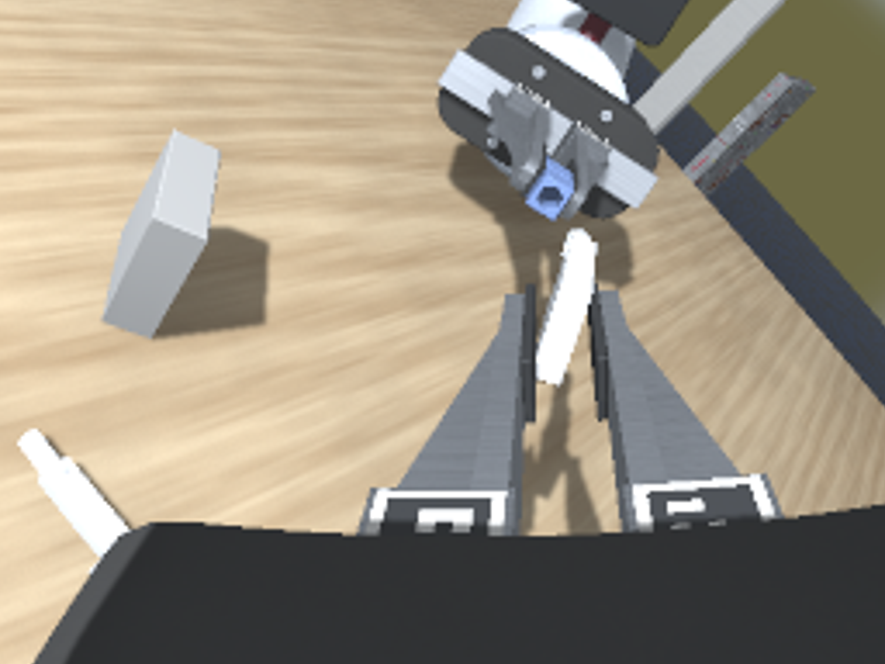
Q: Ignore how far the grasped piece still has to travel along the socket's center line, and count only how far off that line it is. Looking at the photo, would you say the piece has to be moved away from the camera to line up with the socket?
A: No

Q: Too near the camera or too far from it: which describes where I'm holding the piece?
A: Too far from it.

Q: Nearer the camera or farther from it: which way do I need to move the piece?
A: Nearer the camera.

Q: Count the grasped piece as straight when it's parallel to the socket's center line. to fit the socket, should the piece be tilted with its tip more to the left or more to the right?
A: left

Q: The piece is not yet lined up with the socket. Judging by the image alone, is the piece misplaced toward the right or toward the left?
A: Toward the right

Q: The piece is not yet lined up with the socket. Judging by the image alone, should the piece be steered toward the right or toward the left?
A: Toward the left

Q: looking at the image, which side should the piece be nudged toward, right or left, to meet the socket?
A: left

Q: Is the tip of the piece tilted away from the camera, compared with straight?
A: Yes

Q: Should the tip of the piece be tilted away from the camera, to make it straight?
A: No
